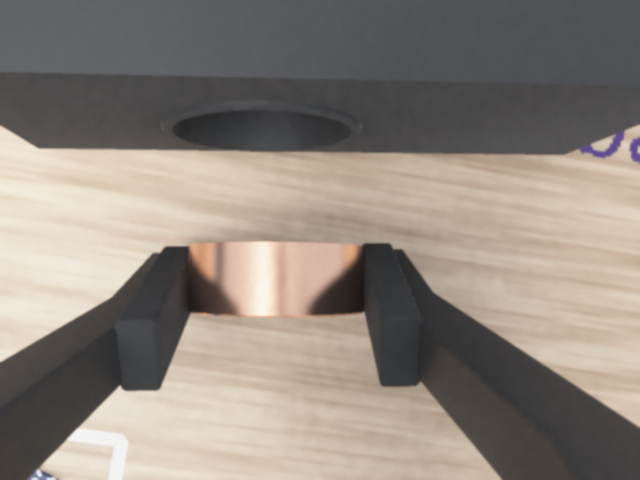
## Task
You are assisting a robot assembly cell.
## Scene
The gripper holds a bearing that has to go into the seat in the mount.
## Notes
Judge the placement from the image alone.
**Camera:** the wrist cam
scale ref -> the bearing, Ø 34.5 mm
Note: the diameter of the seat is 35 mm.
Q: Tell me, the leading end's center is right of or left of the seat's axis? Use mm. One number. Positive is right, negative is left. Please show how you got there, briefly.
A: Leading end at [277, 246], seat at [262, 133]
Gap along the axis ≈ 22.1 mm
Pushed straight in, it lands at [276, 136]
Its miss has a component of 14.6 px right
Scale that way ≈ 5.06 px/mm
Offset = 14.6 / 5.06 = 2.9 mm
=> +2.9
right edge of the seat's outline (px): [350, 134]
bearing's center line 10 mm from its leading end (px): [276, 297]
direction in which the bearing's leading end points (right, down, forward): [0.01, -1.00, 0.05]
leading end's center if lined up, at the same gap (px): [262, 246]
